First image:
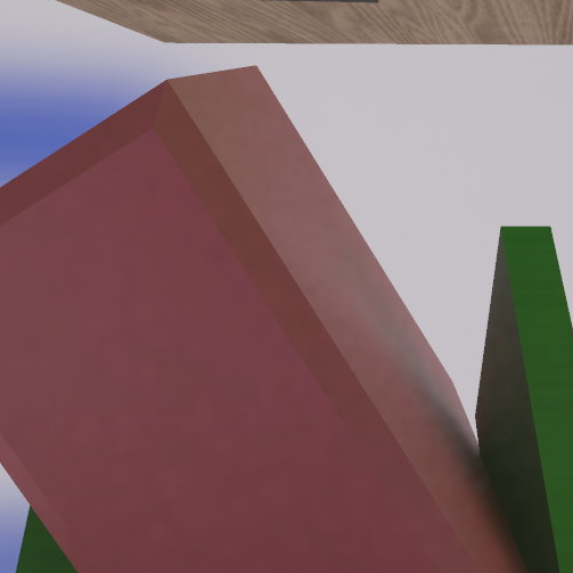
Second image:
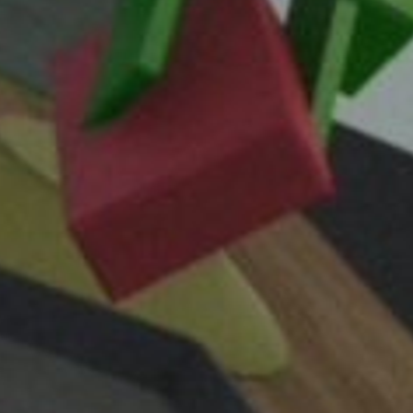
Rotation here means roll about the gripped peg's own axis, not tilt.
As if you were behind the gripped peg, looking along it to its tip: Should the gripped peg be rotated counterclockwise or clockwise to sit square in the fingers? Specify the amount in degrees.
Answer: 32 degrees clockwise
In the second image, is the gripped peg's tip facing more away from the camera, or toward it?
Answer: toward
